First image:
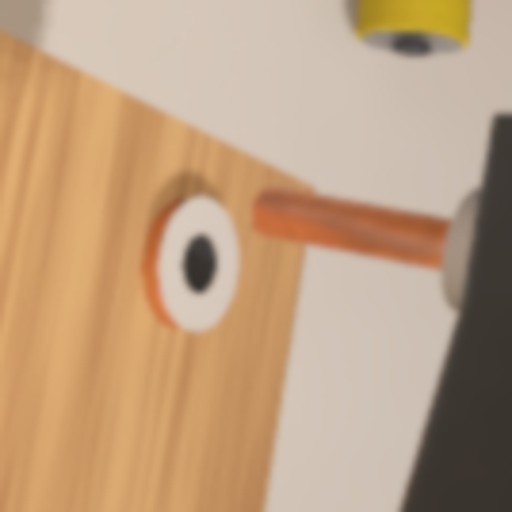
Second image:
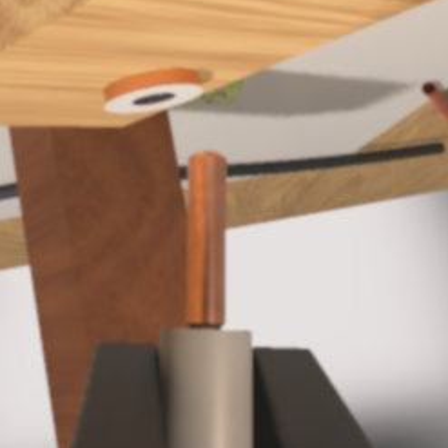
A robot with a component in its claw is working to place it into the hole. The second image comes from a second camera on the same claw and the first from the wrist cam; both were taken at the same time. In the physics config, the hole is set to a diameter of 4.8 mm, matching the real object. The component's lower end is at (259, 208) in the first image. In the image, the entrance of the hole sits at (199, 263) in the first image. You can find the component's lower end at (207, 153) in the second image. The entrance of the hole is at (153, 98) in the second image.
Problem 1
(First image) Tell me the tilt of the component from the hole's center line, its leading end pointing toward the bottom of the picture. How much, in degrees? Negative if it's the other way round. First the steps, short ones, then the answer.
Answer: Leading end at (259, 208)
10 mm back along its center line: (373, 230)
If it were straight, that would be at (369, 207)
The difference has a component of 23.3 px toward the bottom of the picture
At about 13.27 px/mm, that's 23.3 / 13.27 = 1.8 mm
Its tail end leans asin(1.8 / 10) = 10° that way, so its leading end points toward the top of the picture
Answer: -10

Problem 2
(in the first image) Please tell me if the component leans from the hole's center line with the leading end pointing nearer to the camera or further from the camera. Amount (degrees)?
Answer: Nearer, 5 degrees

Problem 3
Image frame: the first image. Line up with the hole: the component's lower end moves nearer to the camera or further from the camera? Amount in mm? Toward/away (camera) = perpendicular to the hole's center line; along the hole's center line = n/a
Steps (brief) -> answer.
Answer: The first image: leading end at (259, 208), hole at (199, 263)
The second image: leading end at (207, 153), hole at (153, 98)
Let g be the gap along the axis, d the offset away from the first image's camera, and s the offset downward in the first image
s ≈ -4.3 mm
In the first image it looks 4.4 mm out along the axis: 0.81 g + 0.58 d + 0.01 s = 4.4
In the second image it looks 4.5 mm across the axis (right is positive): -0.52 d - 0.86 s = 4.5
Solving: g = 6.6 mm, d = -1.5 mm
Answer: Further, 1.5 mm
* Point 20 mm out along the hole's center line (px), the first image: (418, 264)
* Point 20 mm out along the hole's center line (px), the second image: (189, 288)
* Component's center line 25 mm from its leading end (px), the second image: (204, 401)
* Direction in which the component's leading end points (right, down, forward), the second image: [0.03, -0.98, 0.21]
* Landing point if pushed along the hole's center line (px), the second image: (195, 93)
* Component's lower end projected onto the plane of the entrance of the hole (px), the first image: (189, 209)

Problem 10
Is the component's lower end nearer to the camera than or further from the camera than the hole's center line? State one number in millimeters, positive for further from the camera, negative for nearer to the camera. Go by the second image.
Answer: 1.0

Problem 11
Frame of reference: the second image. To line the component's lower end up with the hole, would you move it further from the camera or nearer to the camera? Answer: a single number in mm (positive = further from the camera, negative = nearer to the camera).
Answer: -1.0

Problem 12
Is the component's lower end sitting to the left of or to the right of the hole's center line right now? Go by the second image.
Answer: Right
